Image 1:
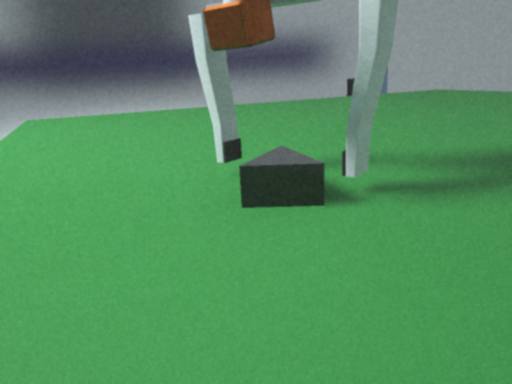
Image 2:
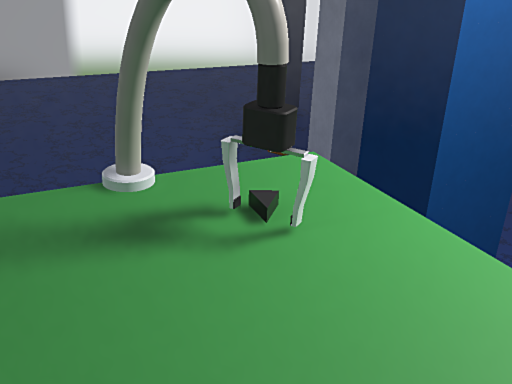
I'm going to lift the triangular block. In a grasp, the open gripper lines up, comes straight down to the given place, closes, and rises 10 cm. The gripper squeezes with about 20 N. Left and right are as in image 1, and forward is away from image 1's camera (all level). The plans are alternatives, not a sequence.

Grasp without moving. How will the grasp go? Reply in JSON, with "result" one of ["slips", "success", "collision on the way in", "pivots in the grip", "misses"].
{"result": "success"}

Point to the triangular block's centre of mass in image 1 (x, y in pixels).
(282, 177)

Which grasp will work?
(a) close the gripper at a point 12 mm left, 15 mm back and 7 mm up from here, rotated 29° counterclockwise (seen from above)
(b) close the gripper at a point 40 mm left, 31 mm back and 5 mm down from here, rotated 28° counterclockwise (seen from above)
(a)

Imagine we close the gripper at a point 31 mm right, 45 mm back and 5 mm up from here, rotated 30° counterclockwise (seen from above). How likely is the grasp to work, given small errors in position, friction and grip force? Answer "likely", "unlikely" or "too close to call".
unlikely

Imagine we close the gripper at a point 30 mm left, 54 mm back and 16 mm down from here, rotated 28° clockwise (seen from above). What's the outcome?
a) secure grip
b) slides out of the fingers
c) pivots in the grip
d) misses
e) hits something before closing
e

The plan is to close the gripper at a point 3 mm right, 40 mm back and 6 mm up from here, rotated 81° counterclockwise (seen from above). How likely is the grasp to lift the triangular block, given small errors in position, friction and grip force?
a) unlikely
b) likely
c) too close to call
c
